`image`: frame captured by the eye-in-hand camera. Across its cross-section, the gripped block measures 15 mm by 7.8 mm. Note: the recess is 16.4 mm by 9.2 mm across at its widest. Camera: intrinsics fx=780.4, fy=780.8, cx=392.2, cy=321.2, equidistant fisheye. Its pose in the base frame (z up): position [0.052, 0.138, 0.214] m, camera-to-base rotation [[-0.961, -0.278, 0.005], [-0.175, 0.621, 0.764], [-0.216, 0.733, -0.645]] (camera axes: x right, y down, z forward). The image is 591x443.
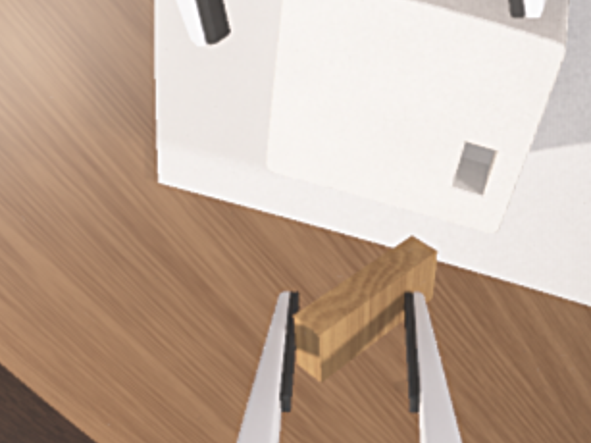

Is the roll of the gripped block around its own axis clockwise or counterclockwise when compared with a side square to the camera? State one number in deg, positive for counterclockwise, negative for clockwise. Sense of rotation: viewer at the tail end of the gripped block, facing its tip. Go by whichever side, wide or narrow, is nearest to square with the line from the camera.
34
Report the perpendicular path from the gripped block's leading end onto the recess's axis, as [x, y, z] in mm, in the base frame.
[-6.5, -0.2, 0.0]
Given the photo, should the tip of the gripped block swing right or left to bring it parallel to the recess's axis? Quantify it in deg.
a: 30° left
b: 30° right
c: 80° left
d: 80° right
a
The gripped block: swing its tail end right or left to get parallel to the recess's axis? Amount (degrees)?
Right, 30°
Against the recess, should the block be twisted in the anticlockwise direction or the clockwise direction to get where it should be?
clockwise
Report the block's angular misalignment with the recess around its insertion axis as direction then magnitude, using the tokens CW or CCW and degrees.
CCW 9
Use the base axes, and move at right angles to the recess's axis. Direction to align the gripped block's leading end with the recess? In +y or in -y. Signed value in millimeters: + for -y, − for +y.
0.2
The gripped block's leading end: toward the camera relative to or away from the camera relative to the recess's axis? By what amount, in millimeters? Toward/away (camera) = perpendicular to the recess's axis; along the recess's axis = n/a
Toward, 0.1 mm
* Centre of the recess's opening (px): (474, 170)
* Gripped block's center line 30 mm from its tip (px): (331, 332)
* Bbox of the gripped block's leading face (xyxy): [408, 234, 438, 297]
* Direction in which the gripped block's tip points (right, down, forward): [0.67, -0.51, 0.54]
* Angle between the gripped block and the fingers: 44°
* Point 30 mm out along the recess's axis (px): (457, 242)
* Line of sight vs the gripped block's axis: 53°
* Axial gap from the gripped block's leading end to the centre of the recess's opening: 41.0 mm
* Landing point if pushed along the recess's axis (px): (451, 164)
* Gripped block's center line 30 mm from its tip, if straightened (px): (395, 364)
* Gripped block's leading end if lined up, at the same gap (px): (449, 274)
